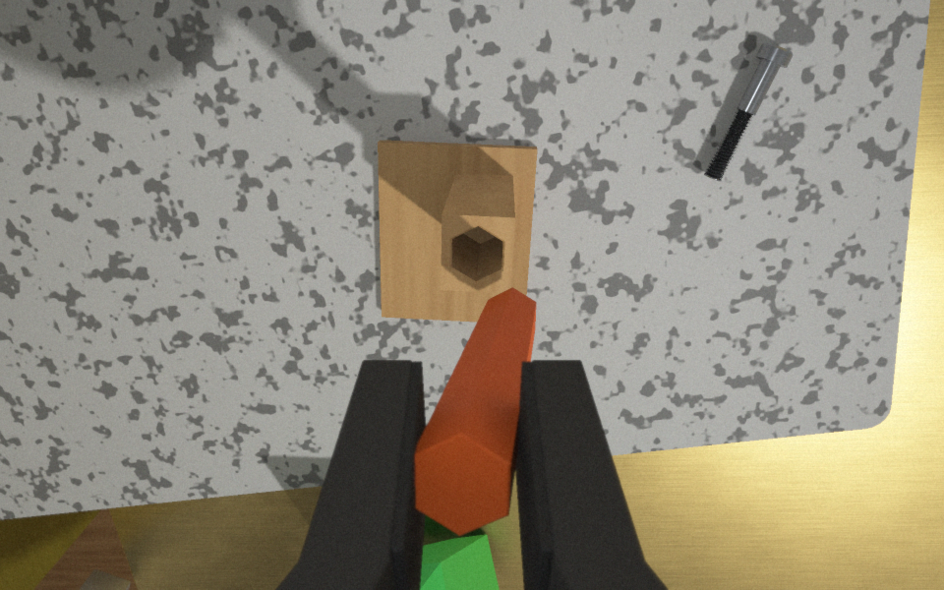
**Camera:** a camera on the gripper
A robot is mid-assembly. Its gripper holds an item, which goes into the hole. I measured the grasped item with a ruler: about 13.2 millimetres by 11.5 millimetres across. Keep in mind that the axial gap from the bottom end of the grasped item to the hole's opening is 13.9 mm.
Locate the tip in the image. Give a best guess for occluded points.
(511, 314)

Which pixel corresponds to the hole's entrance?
(477, 254)

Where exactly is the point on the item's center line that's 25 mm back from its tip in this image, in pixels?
(502, 345)

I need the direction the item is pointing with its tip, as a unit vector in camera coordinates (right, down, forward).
[0.13, -0.22, 0.97]

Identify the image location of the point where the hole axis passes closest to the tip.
(474, 274)

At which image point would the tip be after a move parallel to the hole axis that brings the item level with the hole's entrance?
(511, 292)

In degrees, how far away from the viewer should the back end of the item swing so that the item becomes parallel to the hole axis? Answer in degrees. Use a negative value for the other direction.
+9

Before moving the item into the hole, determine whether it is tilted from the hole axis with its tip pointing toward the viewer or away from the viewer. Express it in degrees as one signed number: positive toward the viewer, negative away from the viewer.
-9

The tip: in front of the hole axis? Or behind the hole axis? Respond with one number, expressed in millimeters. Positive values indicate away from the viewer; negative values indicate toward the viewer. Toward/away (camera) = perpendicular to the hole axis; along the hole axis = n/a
+10

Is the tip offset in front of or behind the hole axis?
Behind

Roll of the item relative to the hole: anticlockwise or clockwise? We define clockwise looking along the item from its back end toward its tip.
Anticlockwise

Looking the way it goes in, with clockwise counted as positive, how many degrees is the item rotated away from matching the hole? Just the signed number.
-2
